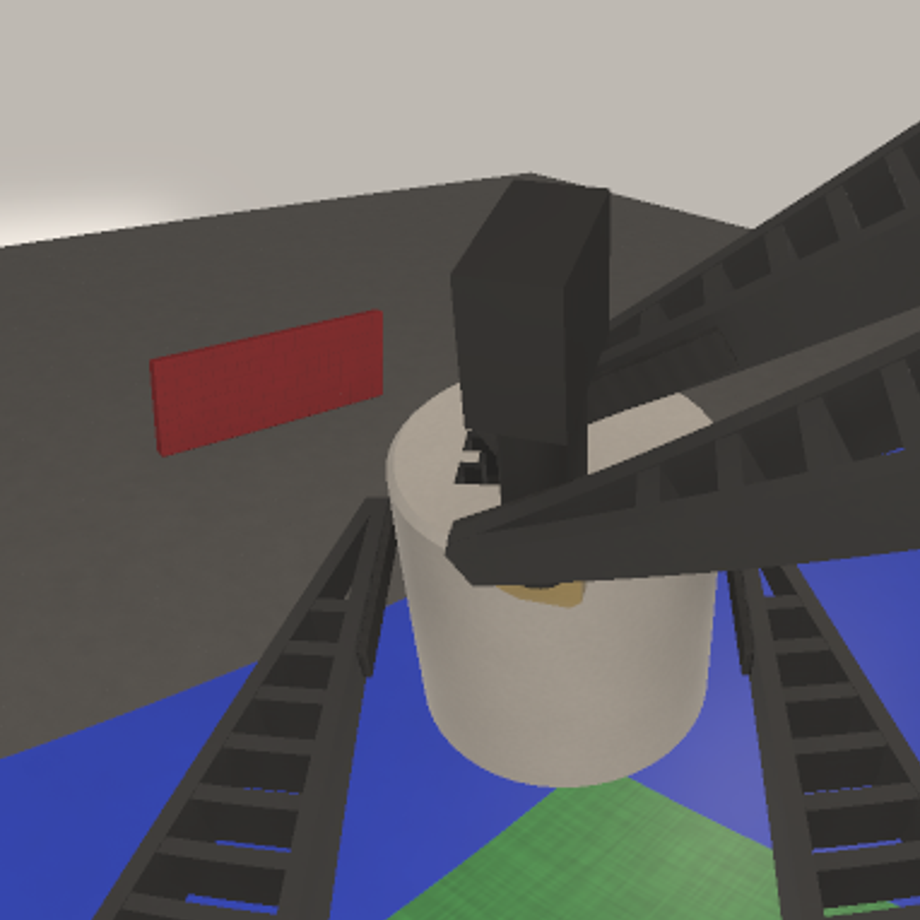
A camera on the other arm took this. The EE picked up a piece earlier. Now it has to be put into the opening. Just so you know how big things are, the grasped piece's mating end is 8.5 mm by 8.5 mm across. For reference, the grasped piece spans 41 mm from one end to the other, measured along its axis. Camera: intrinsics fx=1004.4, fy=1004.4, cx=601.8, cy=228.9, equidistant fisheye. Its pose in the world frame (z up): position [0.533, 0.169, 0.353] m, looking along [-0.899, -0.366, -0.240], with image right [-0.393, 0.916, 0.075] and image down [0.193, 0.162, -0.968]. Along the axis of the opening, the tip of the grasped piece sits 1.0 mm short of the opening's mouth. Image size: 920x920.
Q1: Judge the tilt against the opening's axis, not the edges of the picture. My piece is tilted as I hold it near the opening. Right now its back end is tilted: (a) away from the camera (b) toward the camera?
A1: b

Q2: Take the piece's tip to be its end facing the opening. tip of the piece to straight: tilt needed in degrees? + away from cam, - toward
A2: -4°

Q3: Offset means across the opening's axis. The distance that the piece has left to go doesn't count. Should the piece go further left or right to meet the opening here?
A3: left

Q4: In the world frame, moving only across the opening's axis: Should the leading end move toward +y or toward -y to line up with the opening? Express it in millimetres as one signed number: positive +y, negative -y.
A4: -15.2

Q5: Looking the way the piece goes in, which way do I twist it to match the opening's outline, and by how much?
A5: Counterclockwise, 10°

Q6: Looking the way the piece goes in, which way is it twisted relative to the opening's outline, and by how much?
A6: Clockwise, 10°

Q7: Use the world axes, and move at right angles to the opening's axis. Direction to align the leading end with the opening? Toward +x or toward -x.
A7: -x

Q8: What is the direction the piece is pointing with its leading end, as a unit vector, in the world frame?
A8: [-0.27, -0.04, -0.96]

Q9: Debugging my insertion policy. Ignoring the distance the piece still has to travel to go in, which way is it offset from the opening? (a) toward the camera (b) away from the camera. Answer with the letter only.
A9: a

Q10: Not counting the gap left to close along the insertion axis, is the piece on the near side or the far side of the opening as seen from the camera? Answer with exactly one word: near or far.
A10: near

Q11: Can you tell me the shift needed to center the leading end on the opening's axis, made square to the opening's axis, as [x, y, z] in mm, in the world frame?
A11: [-17.7, -15.2, 3.7]

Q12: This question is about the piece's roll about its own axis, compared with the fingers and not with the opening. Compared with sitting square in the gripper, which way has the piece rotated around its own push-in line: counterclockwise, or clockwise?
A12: It has rotated clockwise, by 10 degrees.

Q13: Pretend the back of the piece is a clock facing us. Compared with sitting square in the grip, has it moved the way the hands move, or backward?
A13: It has moved the way the hands move, 10°.
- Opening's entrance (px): (503, 458)
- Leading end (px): (550, 584)
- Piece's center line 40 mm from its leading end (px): (536, 245)
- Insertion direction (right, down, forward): [0.01, 0.91, 0.42]
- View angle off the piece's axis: 41°
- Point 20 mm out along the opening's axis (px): (493, 315)
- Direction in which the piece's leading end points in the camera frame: [0.00, 0.87, 0.49]
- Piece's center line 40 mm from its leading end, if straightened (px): (533, 228)
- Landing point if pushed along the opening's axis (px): (550, 591)
